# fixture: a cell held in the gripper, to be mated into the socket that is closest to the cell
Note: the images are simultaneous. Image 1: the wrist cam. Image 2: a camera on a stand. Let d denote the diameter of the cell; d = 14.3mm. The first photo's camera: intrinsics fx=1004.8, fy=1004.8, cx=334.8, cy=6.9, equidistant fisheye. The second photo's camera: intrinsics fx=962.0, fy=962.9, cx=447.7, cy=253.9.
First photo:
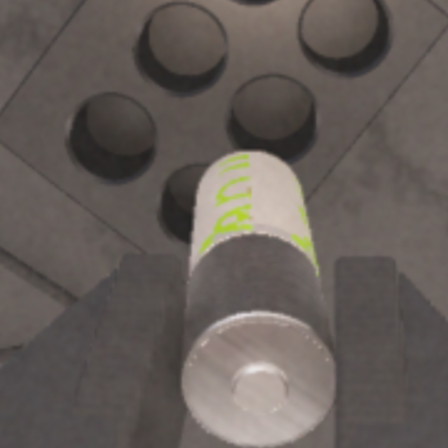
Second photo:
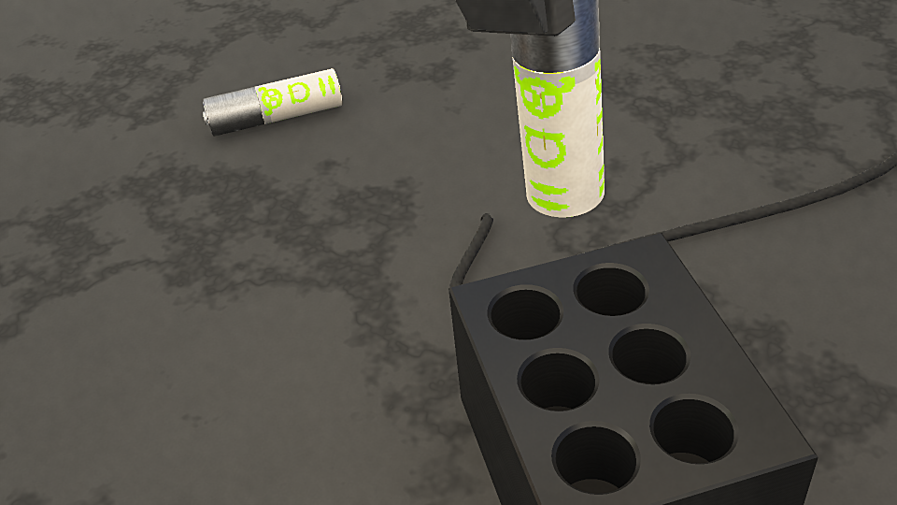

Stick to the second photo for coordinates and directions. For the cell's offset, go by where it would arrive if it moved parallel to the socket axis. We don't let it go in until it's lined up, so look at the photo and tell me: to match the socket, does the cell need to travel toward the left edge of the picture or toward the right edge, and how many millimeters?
Toward the left edge, 1.5 mm
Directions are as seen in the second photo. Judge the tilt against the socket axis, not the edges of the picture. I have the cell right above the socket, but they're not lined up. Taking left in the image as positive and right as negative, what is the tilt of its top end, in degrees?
3°
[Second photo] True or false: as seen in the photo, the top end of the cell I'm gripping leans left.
True
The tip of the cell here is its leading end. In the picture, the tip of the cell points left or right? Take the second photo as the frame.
right
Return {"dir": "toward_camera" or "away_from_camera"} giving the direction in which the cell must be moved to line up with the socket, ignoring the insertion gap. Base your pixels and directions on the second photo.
{"dir": "toward_camera"}
